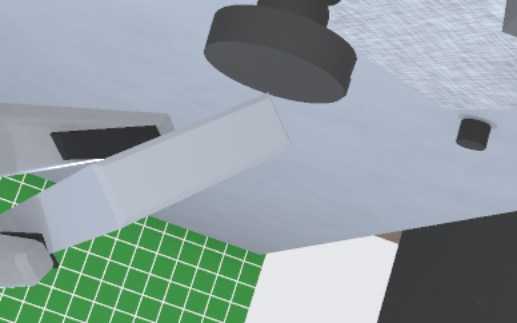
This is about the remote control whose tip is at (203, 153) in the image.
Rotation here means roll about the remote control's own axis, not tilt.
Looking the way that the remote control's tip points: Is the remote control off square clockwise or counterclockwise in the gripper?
Counterclockwise
